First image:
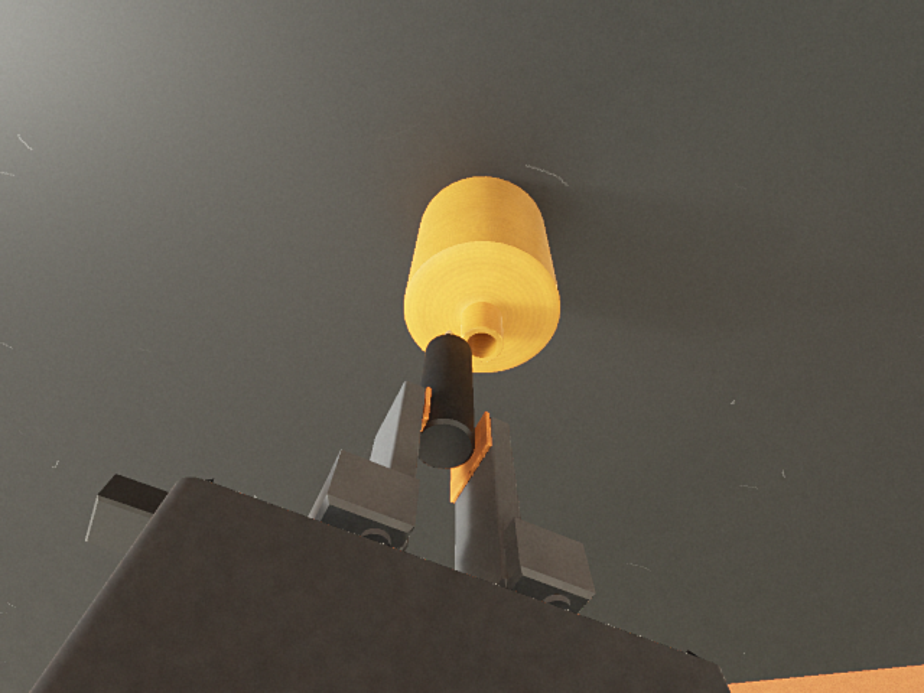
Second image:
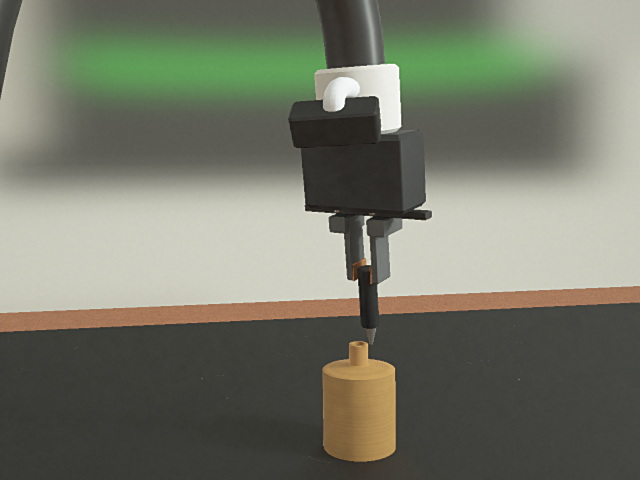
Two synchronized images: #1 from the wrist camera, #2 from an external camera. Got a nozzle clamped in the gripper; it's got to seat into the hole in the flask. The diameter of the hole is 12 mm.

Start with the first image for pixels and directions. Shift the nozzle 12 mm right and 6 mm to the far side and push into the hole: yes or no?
No. Swing the nozzle's back end 10 deg to the far side, pivoting on its leading end. Then make that move, and guide it straight in.
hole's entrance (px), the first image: (481, 345)
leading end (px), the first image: (449, 333)
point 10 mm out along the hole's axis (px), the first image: (481, 361)
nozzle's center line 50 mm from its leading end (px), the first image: (446, 404)
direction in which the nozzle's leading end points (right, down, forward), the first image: [0.00, -0.44, 0.90]
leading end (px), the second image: (371, 343)
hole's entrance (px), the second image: (358, 343)
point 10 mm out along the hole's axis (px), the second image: (358, 332)
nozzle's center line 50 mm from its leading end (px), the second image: (368, 290)
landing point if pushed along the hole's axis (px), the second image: (371, 345)
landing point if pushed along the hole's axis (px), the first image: (449, 330)
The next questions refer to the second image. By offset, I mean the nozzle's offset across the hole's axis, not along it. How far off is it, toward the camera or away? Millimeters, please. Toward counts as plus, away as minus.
+8 mm
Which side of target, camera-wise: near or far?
Near.
